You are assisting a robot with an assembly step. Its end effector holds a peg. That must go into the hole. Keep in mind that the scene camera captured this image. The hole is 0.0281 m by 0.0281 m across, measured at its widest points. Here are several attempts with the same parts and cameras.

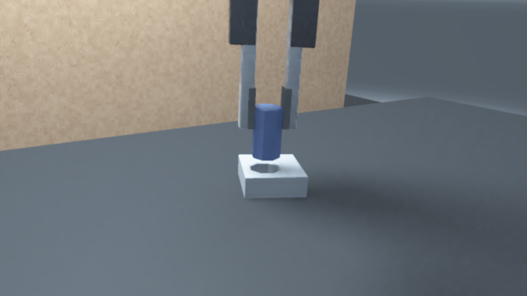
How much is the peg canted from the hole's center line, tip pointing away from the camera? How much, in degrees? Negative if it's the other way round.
0

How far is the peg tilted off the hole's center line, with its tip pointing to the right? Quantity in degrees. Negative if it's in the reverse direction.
0

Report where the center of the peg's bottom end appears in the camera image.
[265, 156]

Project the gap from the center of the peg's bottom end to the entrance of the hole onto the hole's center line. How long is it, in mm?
11 mm

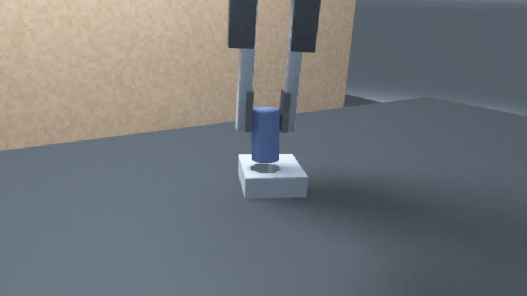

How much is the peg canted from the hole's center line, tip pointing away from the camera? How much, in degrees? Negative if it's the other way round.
-3

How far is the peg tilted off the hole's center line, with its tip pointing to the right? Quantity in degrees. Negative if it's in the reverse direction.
3

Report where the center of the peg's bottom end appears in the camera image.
[265, 159]

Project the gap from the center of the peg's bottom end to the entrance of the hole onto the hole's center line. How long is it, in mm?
8 mm

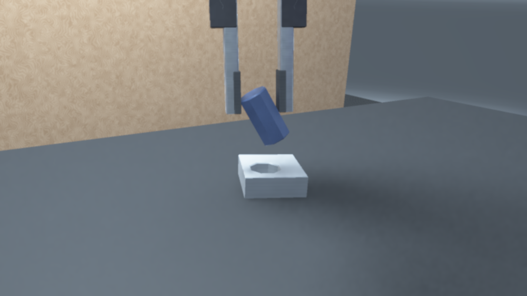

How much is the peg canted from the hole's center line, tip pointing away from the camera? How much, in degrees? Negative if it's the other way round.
5

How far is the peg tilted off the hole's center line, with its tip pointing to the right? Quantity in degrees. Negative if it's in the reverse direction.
31

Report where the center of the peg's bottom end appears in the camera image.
[276, 138]

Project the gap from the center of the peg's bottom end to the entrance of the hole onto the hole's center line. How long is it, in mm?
31 mm

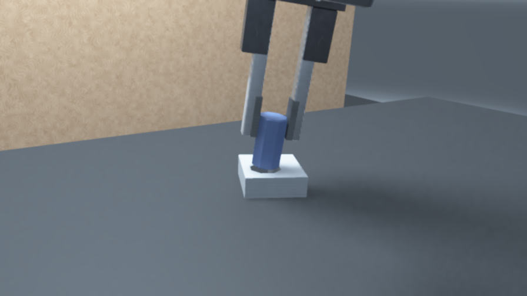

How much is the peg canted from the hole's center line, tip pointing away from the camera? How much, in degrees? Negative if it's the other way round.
2

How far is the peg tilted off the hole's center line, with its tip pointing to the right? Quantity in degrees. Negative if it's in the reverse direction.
-6

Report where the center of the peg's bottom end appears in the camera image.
[265, 164]

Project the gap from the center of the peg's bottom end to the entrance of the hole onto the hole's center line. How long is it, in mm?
3 mm

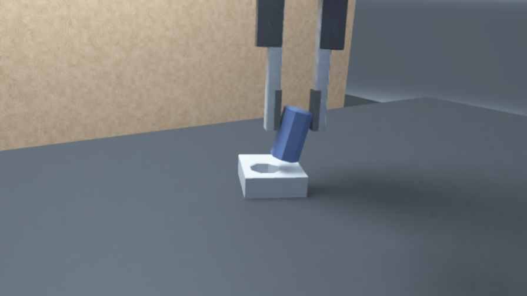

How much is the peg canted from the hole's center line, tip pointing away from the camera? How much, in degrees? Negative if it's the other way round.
-5

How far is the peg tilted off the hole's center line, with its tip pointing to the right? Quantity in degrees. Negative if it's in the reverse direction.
-13

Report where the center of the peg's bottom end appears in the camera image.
[283, 158]

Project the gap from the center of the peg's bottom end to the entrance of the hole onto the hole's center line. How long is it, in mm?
11 mm

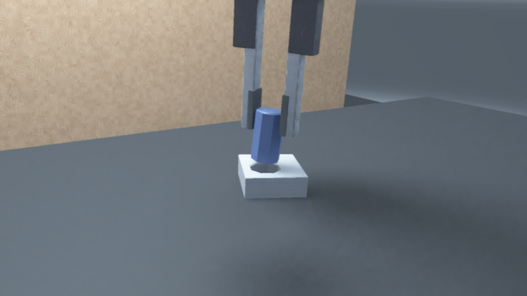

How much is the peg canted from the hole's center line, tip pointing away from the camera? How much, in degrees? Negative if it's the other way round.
-1

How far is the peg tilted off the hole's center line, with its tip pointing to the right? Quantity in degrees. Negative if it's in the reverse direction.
-4

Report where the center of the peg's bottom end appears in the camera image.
[264, 159]

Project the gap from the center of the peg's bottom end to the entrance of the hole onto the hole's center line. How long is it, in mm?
7 mm

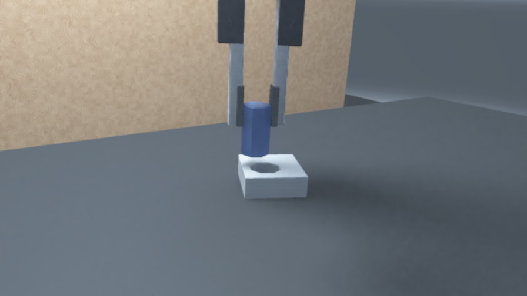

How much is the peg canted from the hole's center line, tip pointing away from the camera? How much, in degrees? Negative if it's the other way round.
0

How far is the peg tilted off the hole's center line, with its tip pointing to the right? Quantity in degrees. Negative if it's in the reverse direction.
0

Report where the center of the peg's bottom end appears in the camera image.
[254, 153]

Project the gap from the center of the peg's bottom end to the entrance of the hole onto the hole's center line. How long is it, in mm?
11 mm

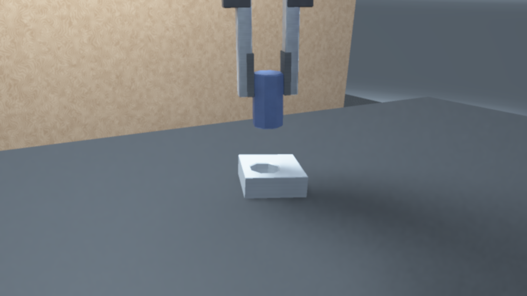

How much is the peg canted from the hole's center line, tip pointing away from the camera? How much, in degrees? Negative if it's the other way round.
2

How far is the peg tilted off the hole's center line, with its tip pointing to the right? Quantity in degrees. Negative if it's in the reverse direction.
3

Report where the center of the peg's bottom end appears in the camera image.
[267, 125]

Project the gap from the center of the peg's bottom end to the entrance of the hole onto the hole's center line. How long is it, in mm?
43 mm
